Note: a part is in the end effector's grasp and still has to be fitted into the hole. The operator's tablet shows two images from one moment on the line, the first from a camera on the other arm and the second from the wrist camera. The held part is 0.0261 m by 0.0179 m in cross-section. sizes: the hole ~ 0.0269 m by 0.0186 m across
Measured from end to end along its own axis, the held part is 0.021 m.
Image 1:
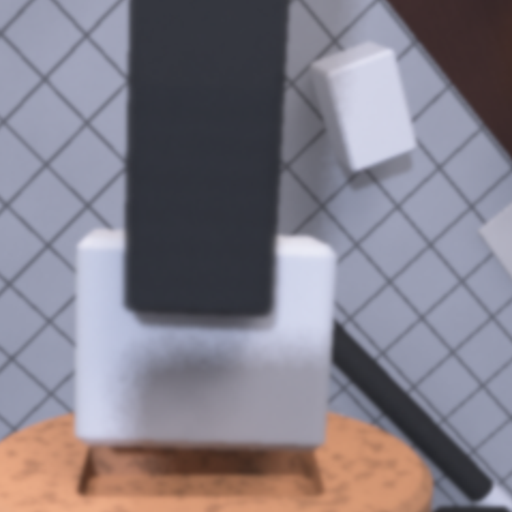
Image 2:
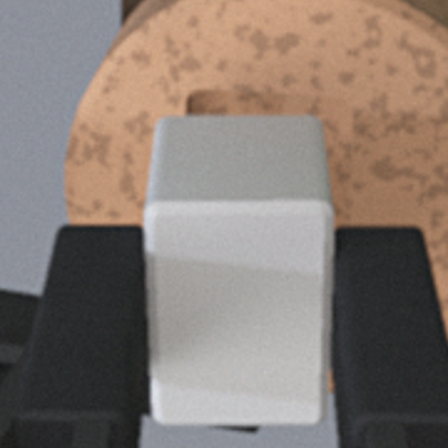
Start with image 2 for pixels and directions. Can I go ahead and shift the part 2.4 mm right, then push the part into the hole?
Not yet. Tilt the part's tail end 6° left, pivoting on its leading end. Then make that move, and slide it straight in.
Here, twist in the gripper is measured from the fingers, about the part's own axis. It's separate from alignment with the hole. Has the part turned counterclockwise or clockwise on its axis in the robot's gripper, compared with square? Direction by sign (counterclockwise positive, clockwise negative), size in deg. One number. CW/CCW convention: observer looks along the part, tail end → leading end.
0
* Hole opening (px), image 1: (200, 468)
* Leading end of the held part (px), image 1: (198, 431)
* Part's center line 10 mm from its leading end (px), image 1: (201, 340)
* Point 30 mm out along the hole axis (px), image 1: (200, 198)
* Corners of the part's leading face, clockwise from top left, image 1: (91, 413), (299, 419), (316, 451), (82, 444)
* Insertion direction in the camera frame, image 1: [0.00, 0.94, 0.34]
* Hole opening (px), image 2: (265, 202)
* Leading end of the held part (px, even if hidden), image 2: (240, 219)
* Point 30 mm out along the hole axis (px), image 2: (239, 340)
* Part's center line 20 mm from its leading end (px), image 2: (239, 317)
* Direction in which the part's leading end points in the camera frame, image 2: [0.02, -0.48, 0.87]
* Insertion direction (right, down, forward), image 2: [0.11, -0.45, 0.89]
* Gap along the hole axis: 5.2 mm
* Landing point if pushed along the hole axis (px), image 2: (244, 199)
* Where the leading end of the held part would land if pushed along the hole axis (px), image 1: (198, 475)
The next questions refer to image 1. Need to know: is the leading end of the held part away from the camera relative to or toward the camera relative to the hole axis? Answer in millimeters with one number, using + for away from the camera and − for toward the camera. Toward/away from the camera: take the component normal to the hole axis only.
-2.4
